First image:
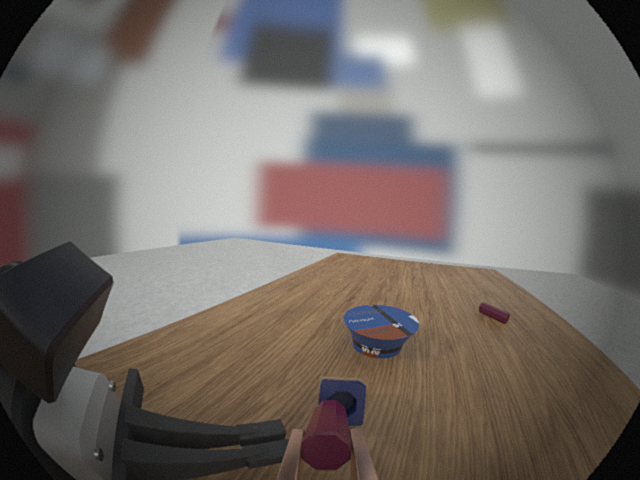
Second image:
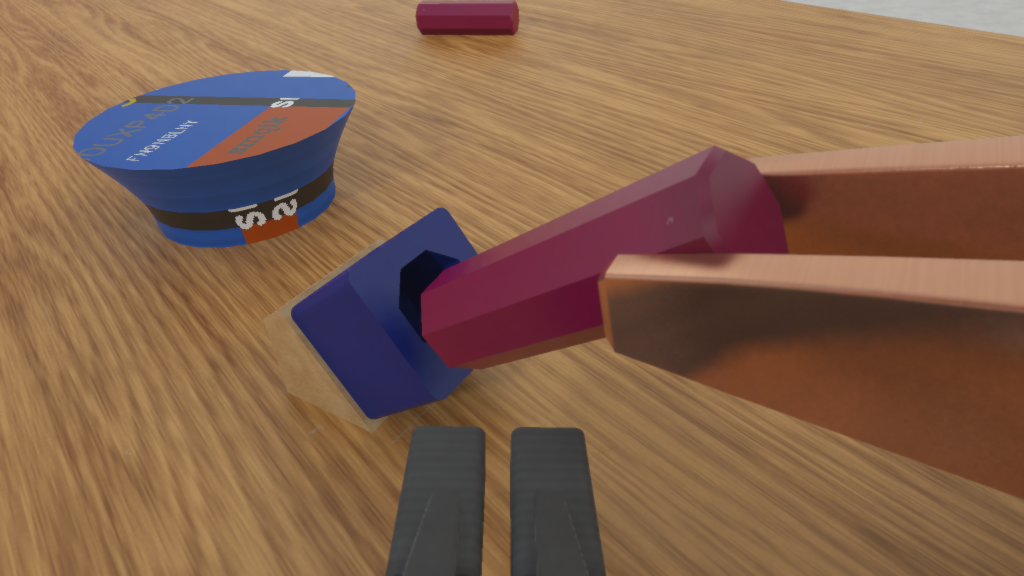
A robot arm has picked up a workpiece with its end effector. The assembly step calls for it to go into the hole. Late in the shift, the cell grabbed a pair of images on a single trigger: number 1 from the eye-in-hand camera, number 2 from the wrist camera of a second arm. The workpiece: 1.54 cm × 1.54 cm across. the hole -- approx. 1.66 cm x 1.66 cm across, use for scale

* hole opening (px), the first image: (341,405)
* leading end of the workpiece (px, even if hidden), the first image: (329,413)
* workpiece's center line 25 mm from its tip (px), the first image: (328,427)
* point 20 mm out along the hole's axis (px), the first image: (344,413)
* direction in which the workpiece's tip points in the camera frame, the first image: [0.07, 0.48, 0.88]
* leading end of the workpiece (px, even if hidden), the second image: (459,320)
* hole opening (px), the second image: (441,298)
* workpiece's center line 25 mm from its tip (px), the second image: (571,281)
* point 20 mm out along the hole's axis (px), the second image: (516,262)
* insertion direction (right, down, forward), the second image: [-0.64, 0.28, 0.71]
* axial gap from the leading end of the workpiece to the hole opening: 0.85 cm
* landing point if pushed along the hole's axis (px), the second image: (429,333)
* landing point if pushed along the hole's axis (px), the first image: (329,409)
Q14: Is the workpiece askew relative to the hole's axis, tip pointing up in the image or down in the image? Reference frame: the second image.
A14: up
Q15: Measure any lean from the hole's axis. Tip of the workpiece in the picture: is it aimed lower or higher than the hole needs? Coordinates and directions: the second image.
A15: higher
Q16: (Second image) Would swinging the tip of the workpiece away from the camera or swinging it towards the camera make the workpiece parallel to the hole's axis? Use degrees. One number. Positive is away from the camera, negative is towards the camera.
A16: -1.2
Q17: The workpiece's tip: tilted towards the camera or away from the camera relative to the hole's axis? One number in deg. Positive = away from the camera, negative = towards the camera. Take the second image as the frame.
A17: 1.2
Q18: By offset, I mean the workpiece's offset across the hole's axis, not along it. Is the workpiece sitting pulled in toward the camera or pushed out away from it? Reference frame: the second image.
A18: Pulled in toward the camera, 5.3 mm.
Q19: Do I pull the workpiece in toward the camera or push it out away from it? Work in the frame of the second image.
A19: Push it out away from the camera, 5.3 mm.
